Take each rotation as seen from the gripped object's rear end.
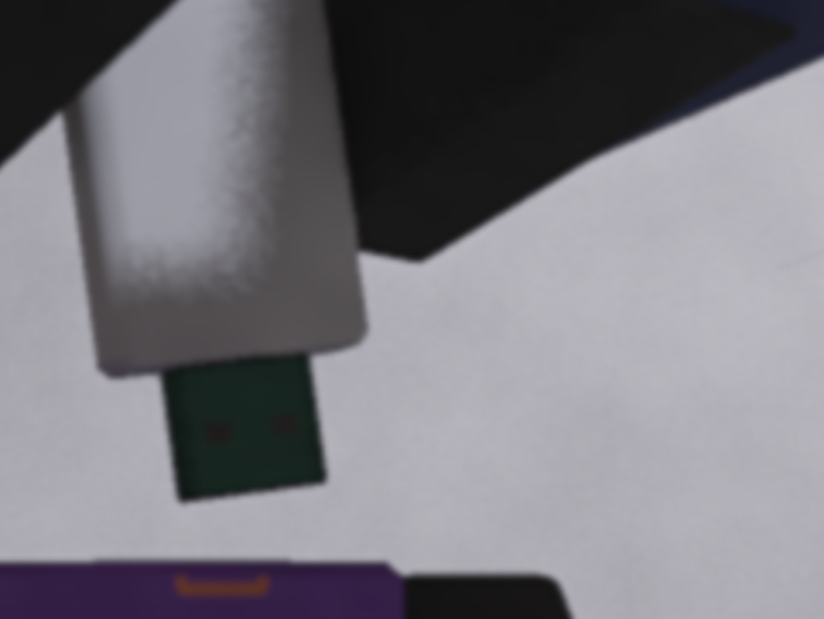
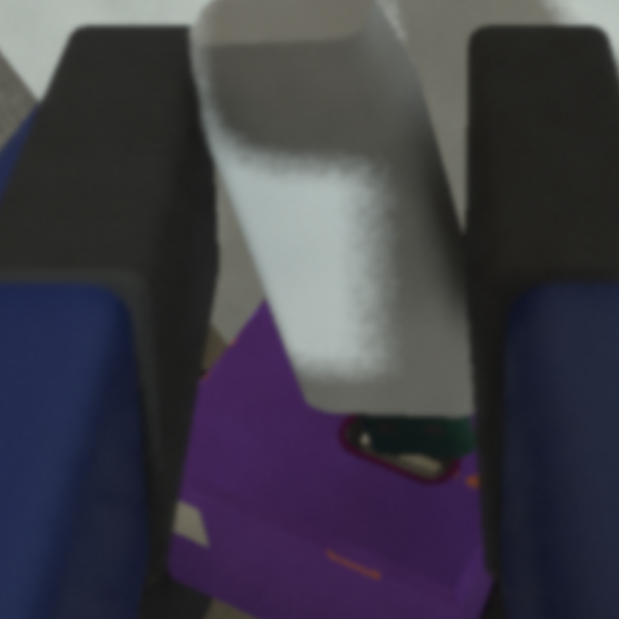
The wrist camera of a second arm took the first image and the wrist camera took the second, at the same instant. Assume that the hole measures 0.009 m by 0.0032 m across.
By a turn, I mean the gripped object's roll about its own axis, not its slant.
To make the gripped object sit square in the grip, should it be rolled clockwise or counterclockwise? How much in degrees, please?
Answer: 13° counterclockwise
